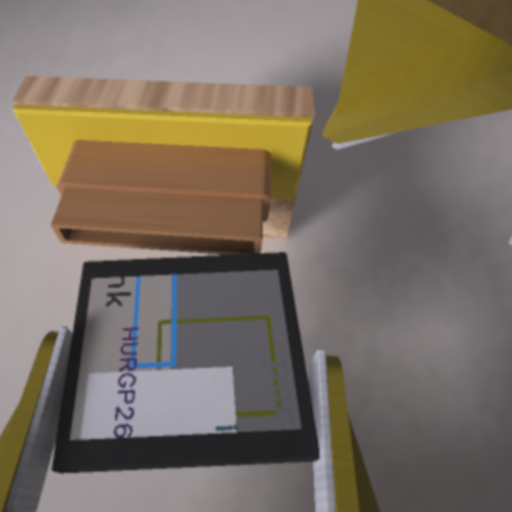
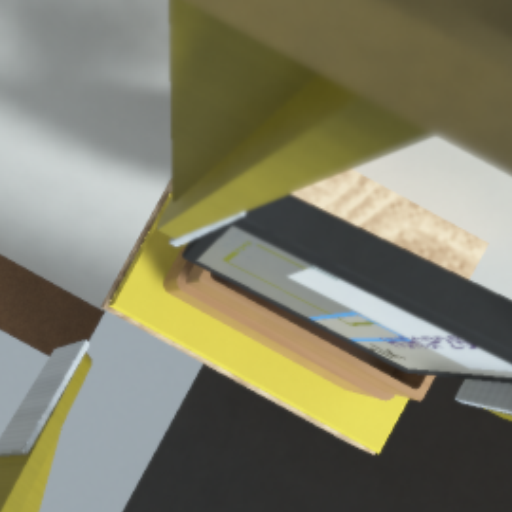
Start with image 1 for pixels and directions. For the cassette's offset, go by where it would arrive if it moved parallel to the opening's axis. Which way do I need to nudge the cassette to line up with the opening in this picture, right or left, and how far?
Left, 8.4 mm
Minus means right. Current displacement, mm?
-8.4 mm
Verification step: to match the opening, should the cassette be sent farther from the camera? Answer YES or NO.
YES
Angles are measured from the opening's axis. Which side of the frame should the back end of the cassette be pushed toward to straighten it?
Left
